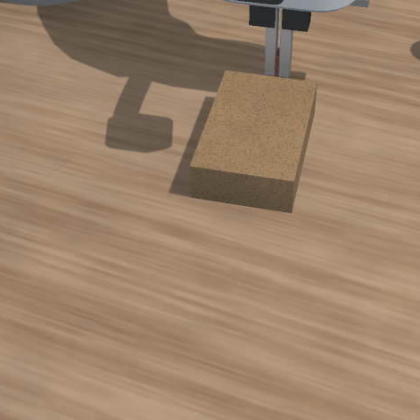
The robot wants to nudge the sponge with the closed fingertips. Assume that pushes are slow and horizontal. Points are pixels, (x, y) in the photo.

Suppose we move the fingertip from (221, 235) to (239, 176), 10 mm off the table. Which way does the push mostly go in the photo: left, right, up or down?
up

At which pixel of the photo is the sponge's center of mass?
(256, 137)

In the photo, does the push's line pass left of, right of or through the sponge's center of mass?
Through it

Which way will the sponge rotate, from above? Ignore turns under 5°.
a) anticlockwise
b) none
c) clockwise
b
